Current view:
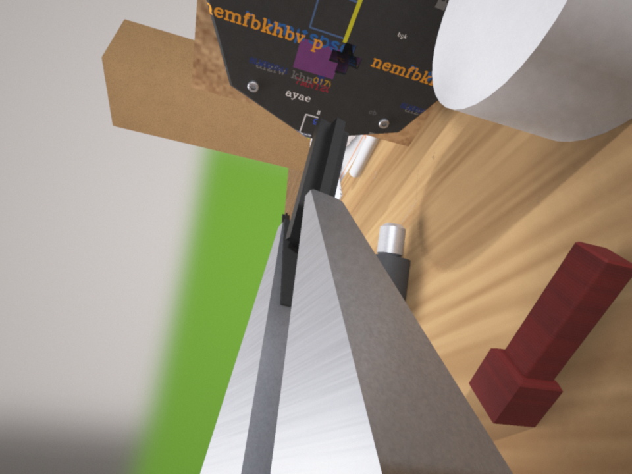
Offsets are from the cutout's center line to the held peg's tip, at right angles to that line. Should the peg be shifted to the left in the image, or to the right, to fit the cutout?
It should be shifted to the right.

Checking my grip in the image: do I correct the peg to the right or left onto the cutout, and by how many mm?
Right, 5.3 mm

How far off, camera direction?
0.6 mm too far from the camera.

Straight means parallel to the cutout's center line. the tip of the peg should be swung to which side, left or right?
left

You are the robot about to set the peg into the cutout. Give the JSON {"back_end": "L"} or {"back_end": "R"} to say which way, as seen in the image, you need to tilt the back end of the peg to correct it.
{"back_end": "R"}

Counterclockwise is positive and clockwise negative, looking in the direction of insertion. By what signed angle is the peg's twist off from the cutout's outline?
-13°

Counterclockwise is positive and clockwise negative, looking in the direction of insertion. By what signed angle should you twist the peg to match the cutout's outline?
+13°

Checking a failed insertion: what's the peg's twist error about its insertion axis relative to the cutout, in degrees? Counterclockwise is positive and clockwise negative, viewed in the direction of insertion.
-13°

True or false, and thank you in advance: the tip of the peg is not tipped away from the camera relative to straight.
True

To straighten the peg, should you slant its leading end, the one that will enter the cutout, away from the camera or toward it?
away
